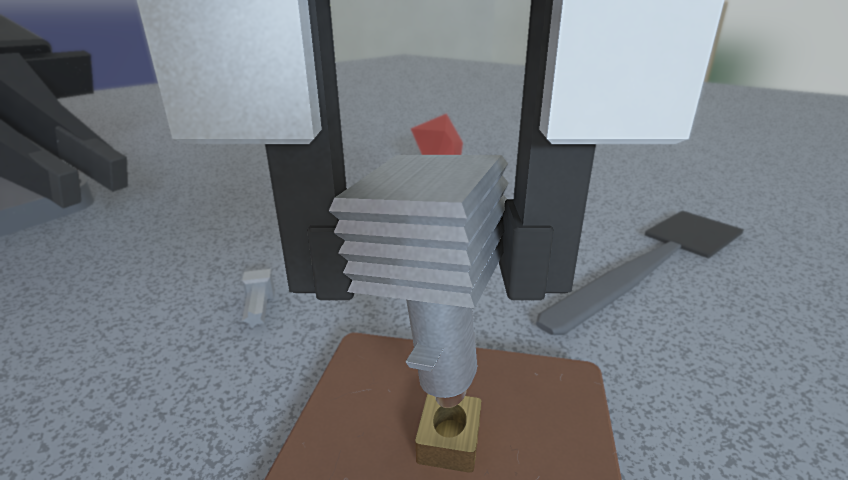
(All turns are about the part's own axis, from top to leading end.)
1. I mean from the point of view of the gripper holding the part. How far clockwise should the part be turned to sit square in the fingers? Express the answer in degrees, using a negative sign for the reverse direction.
-22
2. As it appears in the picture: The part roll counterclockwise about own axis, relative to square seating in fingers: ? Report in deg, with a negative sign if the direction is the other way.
-22
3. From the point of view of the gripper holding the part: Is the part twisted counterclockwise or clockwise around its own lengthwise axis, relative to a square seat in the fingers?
Clockwise
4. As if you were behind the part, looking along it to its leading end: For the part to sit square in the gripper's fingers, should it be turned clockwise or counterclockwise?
Counterclockwise
